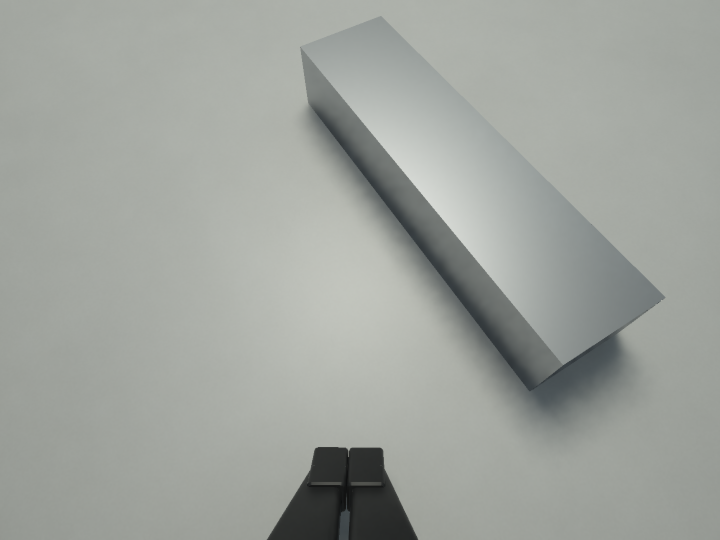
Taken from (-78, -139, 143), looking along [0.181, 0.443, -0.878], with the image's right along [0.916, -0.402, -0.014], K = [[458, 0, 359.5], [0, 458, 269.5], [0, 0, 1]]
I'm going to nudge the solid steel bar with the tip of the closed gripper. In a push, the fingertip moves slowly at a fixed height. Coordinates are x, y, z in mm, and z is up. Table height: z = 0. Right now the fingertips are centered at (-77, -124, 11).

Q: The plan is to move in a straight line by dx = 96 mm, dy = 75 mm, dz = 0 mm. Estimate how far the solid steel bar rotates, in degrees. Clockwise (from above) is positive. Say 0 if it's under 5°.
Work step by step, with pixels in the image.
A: The push goes from (348, 459) to (504, 154).
In the image, it goes mostly up.
The center of mass is at (444, 177). Projected to the push's height, it's at (443, 182).
The push's line passes right of the center of mass.
Pushing up, right of the center of mass, turns it counterclockwise.
Answer: -40

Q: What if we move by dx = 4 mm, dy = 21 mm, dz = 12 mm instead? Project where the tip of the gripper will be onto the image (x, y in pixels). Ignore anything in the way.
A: (331, 371)
